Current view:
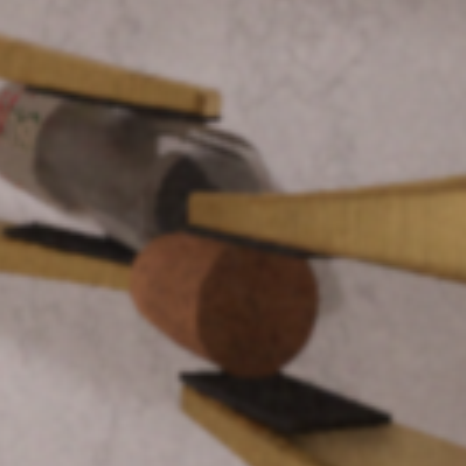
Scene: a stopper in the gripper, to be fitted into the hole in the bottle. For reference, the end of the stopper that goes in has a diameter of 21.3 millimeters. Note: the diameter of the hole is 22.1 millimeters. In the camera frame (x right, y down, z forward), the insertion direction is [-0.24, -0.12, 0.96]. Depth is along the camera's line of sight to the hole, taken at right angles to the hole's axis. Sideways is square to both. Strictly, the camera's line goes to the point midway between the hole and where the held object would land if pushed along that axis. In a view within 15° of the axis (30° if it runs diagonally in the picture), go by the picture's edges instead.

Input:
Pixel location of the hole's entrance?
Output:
(209, 204)
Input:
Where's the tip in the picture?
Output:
(173, 281)
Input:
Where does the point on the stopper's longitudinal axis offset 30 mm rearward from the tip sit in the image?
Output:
(252, 305)
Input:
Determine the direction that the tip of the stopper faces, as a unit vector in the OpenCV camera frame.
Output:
[-0.25, -0.01, 0.97]
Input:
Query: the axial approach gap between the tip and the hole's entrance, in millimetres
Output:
3.0 mm
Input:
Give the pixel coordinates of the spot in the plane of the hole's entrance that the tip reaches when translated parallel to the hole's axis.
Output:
(166, 277)
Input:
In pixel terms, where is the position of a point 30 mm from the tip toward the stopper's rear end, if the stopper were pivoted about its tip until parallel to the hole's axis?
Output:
(251, 327)
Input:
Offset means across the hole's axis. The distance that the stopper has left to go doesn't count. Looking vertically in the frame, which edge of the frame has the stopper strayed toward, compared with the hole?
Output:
The bottom edge
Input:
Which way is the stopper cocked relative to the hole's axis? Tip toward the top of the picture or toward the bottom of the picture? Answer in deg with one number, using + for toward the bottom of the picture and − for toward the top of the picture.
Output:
6
